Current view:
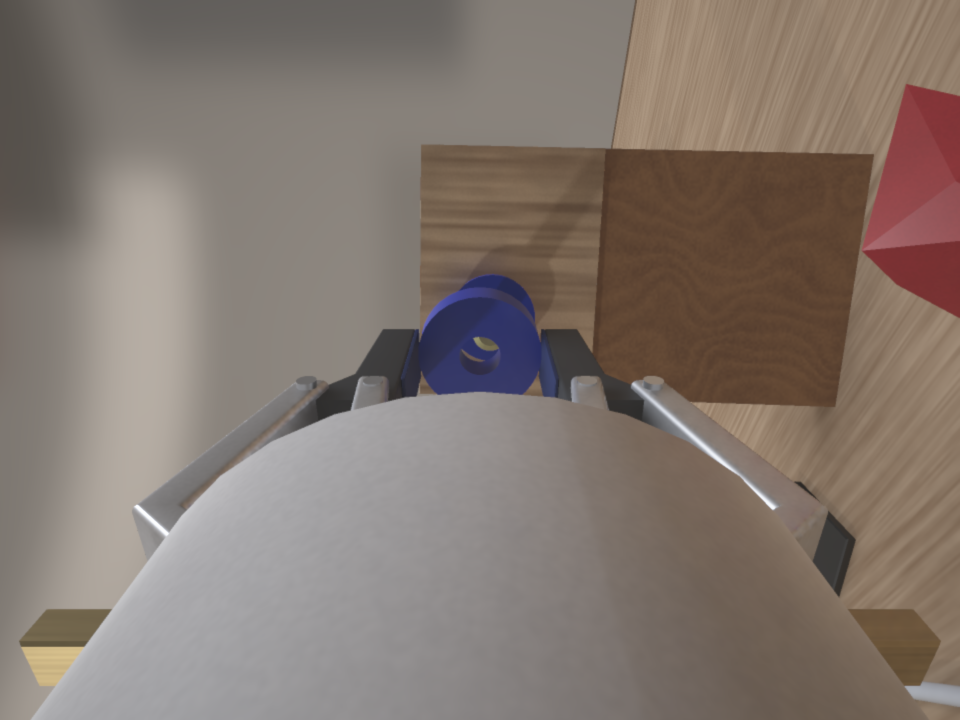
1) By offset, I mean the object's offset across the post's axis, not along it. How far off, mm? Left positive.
2.8 mm
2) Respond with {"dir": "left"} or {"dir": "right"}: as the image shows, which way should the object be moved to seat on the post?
{"dir": "right"}
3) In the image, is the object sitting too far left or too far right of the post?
Left
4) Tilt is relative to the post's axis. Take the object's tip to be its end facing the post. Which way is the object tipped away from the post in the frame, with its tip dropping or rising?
rising
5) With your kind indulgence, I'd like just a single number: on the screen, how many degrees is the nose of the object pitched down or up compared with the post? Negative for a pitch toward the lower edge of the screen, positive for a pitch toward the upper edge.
+13°
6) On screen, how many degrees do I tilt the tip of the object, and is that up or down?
13°, down
